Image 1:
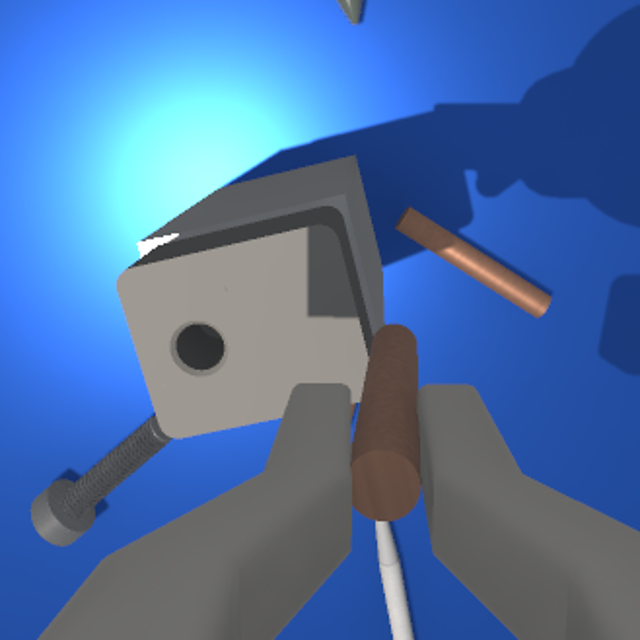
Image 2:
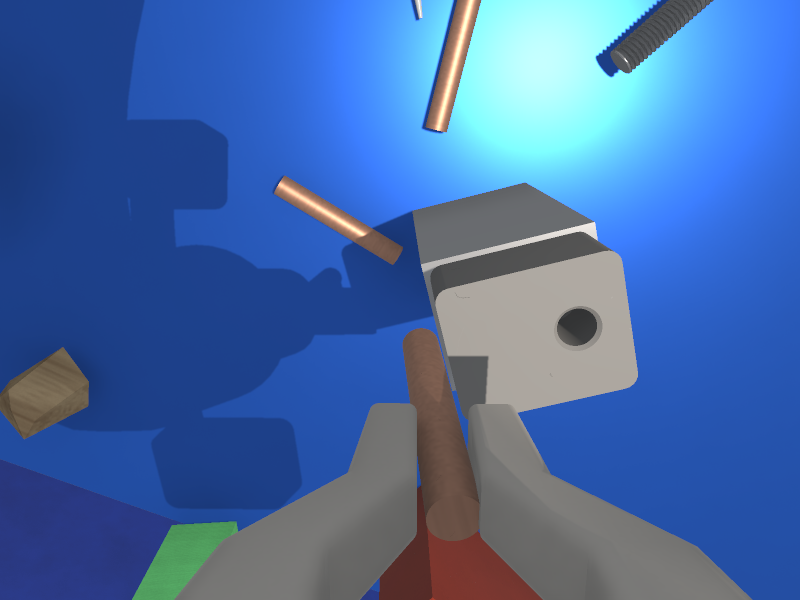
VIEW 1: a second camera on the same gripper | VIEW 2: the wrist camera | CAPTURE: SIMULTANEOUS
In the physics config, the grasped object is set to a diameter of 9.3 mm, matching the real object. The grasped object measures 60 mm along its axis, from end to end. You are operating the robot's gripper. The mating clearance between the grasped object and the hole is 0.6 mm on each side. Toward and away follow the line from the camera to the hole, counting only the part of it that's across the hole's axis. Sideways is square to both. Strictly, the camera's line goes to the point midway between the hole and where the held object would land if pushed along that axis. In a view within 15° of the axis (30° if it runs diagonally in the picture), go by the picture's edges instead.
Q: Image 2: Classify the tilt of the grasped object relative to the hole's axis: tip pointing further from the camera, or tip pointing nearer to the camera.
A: nearer
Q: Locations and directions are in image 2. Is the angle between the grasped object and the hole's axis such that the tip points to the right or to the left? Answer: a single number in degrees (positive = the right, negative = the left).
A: -1
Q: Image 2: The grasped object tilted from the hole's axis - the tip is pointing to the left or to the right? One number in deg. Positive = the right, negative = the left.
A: -1
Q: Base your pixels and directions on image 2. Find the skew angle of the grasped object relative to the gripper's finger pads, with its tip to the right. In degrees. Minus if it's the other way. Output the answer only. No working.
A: -5
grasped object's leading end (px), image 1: (394,345)
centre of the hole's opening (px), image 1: (199,348)
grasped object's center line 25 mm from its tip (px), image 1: (391,387)
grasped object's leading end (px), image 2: (420,344)
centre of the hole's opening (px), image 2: (578,328)
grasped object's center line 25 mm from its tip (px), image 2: (430,397)
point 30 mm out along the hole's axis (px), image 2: (621,381)
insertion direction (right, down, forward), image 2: [0.00, -0.30, 0.96]
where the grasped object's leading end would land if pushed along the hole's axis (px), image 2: (419,339)
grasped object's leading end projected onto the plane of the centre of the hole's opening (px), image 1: (394,340)
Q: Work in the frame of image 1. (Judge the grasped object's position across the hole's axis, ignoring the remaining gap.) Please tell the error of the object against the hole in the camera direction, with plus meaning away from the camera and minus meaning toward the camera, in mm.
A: -14.5 mm
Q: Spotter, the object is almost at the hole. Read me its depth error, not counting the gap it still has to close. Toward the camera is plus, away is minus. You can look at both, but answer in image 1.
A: +14.5 mm
